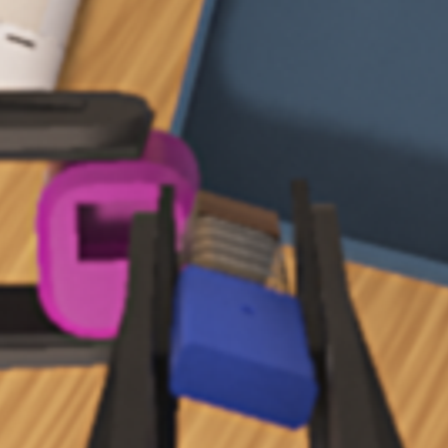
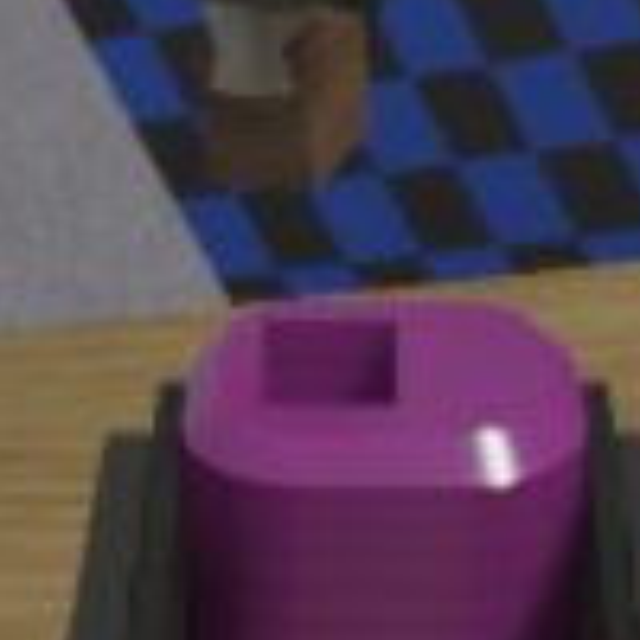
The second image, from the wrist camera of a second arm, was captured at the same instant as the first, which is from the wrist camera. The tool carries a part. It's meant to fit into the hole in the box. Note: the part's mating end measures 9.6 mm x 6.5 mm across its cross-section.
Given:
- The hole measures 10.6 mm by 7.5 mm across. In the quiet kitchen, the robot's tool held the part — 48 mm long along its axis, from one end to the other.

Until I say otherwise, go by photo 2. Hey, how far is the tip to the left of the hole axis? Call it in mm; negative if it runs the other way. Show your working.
Tip at (291, 157), hole at (328, 361)
Gap along the axis ≈ 6.5 mm
Pushed straight in, it lands at (291, 260)
Its miss has a component of 35.6 px to the left
Scale that way ≈ 17.55 px/mm
Offset = 35.6 / 17.55 = 2.0 mm
So: 2.0
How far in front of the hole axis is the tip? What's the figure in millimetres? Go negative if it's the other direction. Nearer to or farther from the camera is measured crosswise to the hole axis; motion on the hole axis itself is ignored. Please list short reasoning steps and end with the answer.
Photo 2: tip at (291, 157), hole at (328, 361)
Photo 1: tip at (229, 227), hole at (119, 231)
Let g be the gap along the axis, d the offset away from photo 2's camera, and s the offset to the right in photo 2
s ≈ -2.0 mm
In photo 2 it looks 11.7 mm out along the axis: 0.9 g + 0.45 d = 11.7
In photo 1 it looks 12.6 mm across the axis (right is positive): 0.98 d + 0.18 s = 12.6
Solving: g = 6.4 mm, d = 13.2 mm
So: -13.2
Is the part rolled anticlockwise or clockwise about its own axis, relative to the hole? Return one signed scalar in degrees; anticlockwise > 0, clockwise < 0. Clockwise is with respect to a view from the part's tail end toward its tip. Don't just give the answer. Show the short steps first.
Across its tip, its midline runs from (241, 153) to (340, 161)
Matched to the hole, that would run from (238, 160) to (344, 153)
So it's rolled about 19° clockwise
So: -19
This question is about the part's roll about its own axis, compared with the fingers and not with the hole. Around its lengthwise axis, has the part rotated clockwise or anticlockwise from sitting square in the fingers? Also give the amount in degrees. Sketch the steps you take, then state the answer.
Across its tip, its midline runs from (241, 153) to (340, 161)
Square in the fingers, that would run from (238, 160) to (344, 153)
So it's rolled about 19° clockwise
So: clockwise, 19°
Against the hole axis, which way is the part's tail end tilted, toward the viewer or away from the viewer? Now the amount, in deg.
0°
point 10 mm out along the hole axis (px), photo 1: (116, 262)
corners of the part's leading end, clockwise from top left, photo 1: (199, 190), (274, 213), (258, 263), (183, 241)
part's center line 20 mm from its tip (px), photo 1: (234, 283)
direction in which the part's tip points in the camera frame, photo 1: [-0.01, -0.02, 1.00]
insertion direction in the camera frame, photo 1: [-0.01, -0.09, 1.00]
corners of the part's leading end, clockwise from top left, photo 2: (270, 124), (367, 131), (313, 192), (212, 184)
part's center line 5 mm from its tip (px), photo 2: (284, 77)
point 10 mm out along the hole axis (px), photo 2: (327, 192)
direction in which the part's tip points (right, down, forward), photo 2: [0.07, 0.97, 0.24]
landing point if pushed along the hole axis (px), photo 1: (227, 207)
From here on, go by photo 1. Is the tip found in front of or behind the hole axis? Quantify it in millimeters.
in front, 3.2 mm
